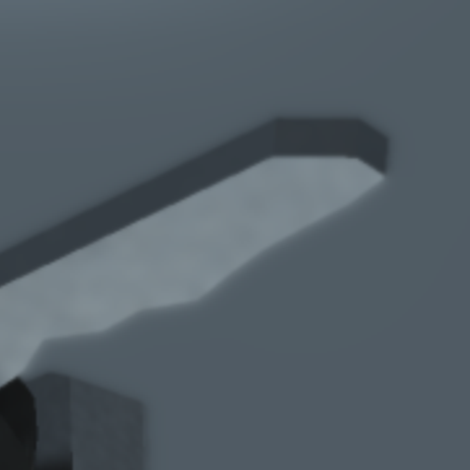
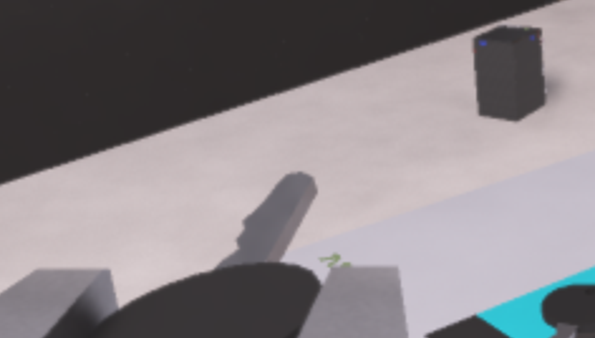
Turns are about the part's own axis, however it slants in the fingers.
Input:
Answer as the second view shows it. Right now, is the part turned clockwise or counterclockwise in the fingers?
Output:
Counterclockwise

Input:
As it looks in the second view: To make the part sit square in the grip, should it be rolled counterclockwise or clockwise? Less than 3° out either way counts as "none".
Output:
Clockwise

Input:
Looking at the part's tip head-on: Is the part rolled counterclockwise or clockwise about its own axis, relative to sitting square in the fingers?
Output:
Clockwise
